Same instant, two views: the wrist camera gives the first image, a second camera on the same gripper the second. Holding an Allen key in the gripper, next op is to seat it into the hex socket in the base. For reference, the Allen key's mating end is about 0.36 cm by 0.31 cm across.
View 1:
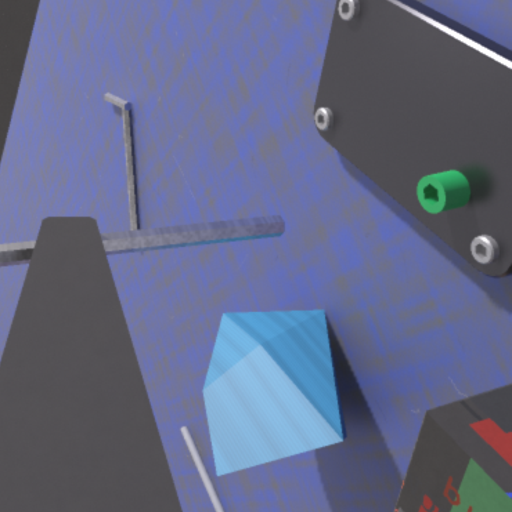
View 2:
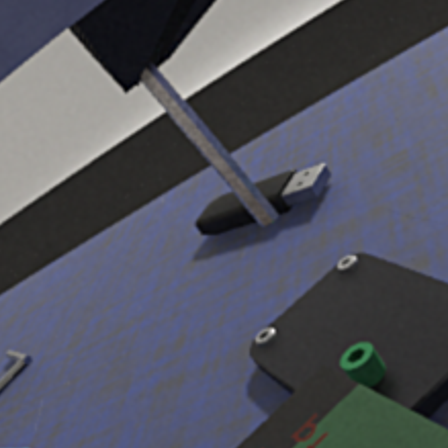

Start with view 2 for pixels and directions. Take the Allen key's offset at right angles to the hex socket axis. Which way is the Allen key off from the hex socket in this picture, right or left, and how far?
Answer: Right, 1.2 mm

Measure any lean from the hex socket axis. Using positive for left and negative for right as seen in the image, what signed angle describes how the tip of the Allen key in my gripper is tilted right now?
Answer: -3°

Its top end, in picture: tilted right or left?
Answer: left

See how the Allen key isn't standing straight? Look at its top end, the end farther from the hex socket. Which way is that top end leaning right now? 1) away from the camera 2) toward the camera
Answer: 1

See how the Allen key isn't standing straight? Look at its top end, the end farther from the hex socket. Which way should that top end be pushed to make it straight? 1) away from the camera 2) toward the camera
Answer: 2

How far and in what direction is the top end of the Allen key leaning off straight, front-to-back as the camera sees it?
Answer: 10° away from the camera
